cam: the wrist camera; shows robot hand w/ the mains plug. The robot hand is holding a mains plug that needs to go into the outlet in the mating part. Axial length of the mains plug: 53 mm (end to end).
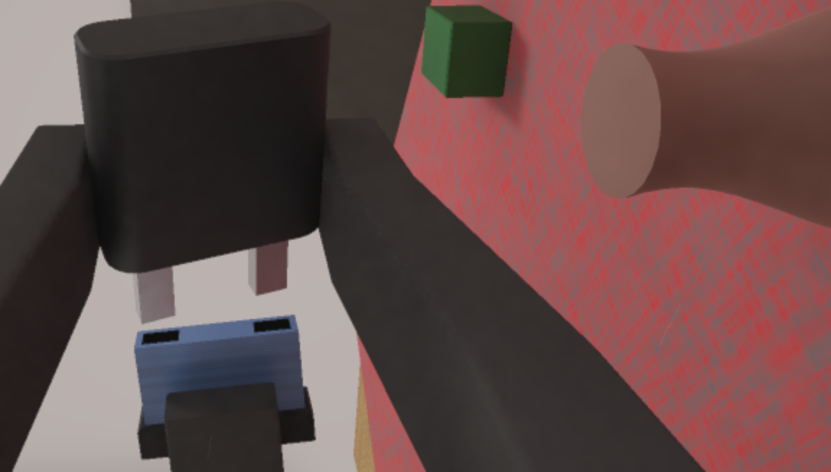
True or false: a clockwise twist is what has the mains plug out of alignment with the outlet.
False
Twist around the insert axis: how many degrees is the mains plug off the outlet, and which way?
18°, counterclockwise
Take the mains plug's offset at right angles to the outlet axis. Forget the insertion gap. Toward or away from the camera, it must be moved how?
Away from the camera
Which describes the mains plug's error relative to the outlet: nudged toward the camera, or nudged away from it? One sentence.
It's nudged toward the camera.
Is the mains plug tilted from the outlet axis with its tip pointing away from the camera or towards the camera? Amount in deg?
Away, 16°
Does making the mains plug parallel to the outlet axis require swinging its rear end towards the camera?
No
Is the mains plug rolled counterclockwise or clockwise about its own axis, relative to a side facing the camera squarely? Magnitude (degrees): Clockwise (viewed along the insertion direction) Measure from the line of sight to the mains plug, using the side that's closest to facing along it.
Counterclockwise, 18°
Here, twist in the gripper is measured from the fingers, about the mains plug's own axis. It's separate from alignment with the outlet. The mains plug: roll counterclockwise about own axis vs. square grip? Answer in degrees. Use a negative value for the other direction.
+18
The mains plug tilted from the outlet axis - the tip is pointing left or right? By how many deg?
Left, 4°
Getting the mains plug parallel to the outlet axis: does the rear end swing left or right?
Left
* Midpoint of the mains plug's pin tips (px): (212, 301)
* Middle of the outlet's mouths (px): (216, 331)
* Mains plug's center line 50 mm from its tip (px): (205, 45)
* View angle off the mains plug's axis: 51°
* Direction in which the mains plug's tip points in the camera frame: [-0.01, 0.86, 0.52]
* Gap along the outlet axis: 8.9 mm
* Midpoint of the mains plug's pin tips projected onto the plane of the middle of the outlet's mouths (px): (217, 344)
